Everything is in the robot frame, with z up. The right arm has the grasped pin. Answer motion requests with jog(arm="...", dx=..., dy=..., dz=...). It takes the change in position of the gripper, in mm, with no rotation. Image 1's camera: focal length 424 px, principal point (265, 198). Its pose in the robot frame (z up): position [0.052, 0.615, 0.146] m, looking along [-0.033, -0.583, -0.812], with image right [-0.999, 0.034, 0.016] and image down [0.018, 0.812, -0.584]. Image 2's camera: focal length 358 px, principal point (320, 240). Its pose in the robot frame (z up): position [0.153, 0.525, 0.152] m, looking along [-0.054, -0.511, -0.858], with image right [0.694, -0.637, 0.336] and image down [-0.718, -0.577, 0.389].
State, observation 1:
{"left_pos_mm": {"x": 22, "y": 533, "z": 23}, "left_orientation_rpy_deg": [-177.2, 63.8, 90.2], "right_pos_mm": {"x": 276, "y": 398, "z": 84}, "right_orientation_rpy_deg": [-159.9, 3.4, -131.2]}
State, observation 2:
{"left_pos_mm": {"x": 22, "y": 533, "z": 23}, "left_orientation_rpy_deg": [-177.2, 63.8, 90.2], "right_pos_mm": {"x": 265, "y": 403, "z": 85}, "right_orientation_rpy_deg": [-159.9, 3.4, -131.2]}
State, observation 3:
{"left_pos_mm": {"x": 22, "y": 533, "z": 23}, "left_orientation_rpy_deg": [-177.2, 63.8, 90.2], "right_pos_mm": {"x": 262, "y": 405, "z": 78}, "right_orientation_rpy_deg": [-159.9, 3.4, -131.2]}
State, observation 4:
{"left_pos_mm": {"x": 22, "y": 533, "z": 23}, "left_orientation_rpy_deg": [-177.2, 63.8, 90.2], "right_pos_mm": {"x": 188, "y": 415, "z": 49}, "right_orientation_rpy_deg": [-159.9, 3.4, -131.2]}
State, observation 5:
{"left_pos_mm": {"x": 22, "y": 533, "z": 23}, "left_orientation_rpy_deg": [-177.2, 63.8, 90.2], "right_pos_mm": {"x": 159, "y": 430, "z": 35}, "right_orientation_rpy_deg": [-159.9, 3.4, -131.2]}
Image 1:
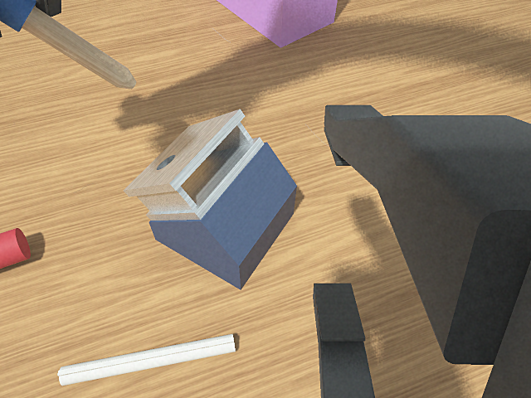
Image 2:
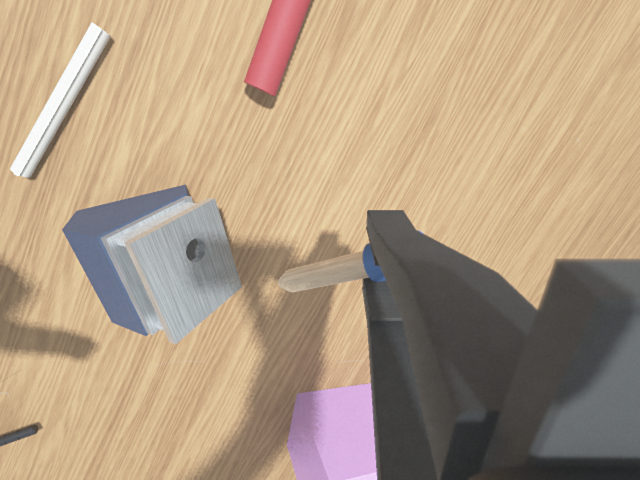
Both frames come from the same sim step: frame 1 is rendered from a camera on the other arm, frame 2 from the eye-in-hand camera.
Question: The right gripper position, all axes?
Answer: {"x": 159, "y": 430, "z": 35}
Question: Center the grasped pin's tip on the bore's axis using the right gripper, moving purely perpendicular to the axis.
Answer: jog(arm="right", dx=3, dy=25, dz=10)
